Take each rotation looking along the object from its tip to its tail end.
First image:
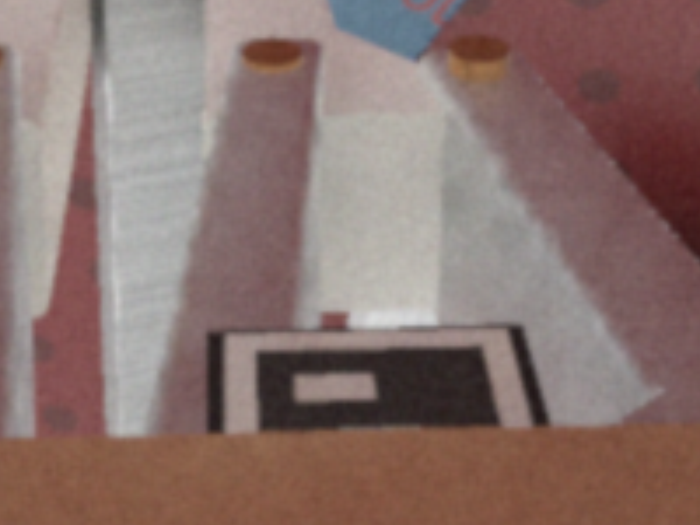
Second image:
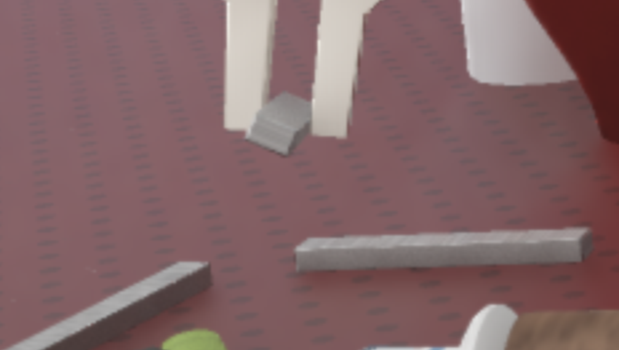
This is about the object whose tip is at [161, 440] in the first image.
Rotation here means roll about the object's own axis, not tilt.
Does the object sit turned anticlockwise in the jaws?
no

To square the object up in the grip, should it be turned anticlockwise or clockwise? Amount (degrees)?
anticlockwise, 18 degrees
